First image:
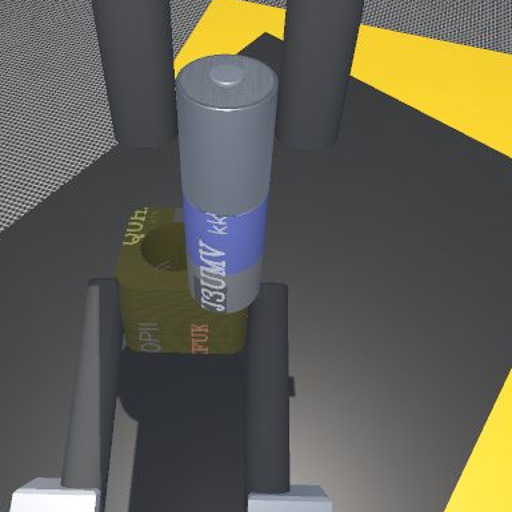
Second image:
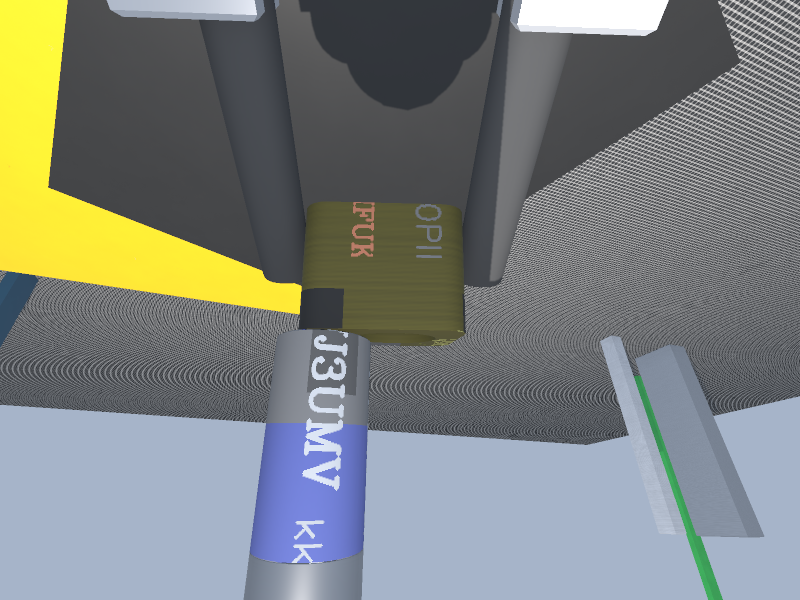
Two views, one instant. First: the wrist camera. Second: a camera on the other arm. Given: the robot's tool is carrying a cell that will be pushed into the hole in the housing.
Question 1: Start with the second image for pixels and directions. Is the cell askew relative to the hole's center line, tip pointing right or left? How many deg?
Right, 1°
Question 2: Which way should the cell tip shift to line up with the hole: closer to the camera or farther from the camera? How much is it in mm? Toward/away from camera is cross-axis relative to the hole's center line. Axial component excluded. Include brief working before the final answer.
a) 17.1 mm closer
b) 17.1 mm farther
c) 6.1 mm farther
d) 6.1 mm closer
The second image: tip at (324, 340), hole at (394, 338)
The first image: tip at (224, 282), hole at (176, 245)
Let g be the gap along the axis, d the offset away from the second image's camera, and s the offset to the right in the second image
s ≈ -17.2 mm
In the second image it looks 0.7 mm out along the axis: 0.99 g + 0.12 d + 0.01 s = 0.7
In the first image it looks -11.7 mm out along the axis: 0.73 g + 0.67 d + 0.14 s = -11.7
Solving: g = 3.0 mm, d = -17.1 mm
So: b
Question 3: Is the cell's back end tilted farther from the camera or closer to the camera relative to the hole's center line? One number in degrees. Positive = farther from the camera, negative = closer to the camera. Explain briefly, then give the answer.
Tip at (324, 340)
30 mm back along its center line: (312, 487)
If it were straight, that would be at (317, 483)
The difference has a component of 5.5 px closer to the camera
At about 1.37 px/mm, that's 5.5 / 1.37 = 4.0 mm
Its back end leans asin(4.0 / 30) = 8° that way, so its tip points farther from the camera
So: -8
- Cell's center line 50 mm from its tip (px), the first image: (226, 153)
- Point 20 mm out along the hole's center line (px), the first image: (173, 196)
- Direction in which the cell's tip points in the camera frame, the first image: [-0.03, 0.76, 0.65]
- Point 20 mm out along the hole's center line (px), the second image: (393, 414)
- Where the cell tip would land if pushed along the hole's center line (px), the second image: (325, 327)
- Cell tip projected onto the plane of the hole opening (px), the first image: (224, 289)
